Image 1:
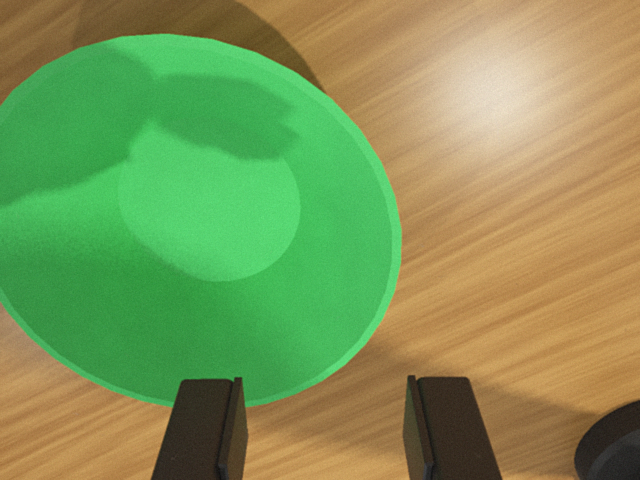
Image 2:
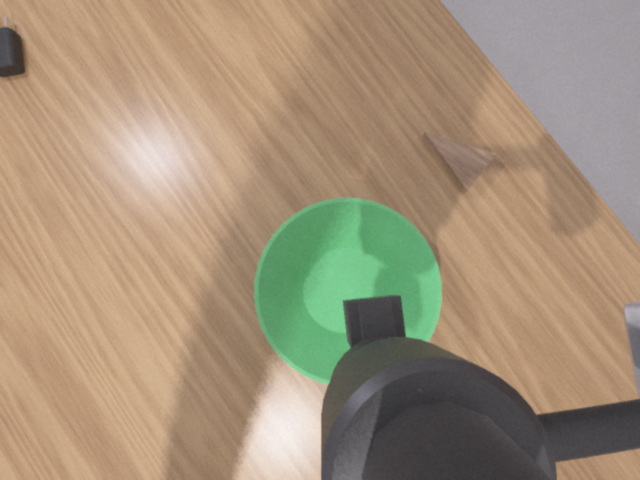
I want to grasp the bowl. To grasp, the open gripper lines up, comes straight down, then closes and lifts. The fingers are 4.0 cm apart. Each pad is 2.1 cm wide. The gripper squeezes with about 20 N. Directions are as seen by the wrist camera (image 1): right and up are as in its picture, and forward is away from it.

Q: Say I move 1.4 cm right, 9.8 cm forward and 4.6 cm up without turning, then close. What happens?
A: It swings in the fingers, since they grip too far from its center of mass.
